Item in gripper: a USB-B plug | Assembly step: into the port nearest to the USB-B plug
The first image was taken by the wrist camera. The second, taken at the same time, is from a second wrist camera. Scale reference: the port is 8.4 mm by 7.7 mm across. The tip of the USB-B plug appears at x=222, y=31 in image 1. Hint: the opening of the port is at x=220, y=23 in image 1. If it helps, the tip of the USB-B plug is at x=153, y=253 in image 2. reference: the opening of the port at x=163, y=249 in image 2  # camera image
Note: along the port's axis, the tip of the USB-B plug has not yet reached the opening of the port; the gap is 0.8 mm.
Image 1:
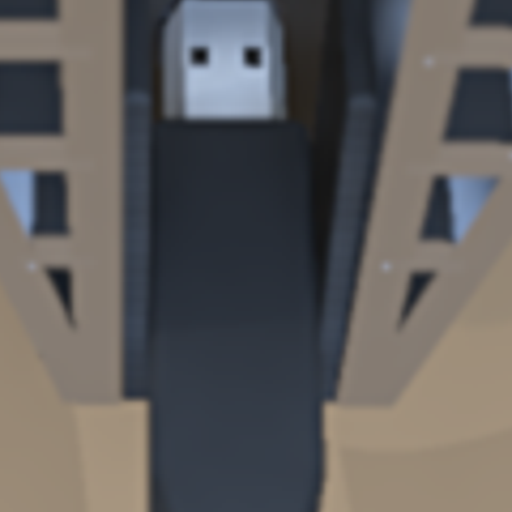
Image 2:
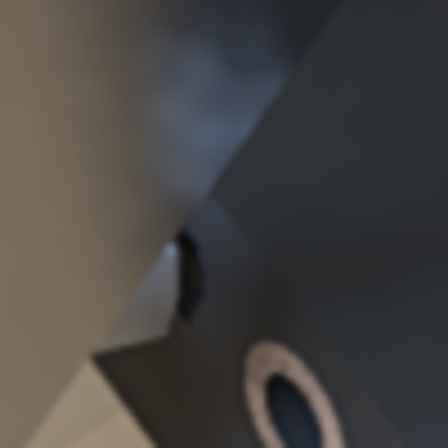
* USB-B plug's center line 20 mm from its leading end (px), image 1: x=229, y=255
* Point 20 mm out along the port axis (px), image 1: x=277, y=246
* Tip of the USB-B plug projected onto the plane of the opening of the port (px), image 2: x=163, y=249
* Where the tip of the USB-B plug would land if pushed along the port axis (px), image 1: x=220, y=23
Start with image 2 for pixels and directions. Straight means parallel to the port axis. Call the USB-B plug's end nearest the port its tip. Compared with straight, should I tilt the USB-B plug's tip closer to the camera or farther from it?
Farther from the camera.
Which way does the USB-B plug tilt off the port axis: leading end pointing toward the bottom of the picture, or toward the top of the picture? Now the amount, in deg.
Down, 8.9°
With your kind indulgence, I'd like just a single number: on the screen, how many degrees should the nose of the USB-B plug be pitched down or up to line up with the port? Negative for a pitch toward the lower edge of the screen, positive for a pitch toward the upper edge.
+8.9°
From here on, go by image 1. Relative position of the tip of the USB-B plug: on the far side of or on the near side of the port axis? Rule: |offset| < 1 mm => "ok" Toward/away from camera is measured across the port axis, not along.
ok
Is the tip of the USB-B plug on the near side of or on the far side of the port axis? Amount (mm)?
0 mm
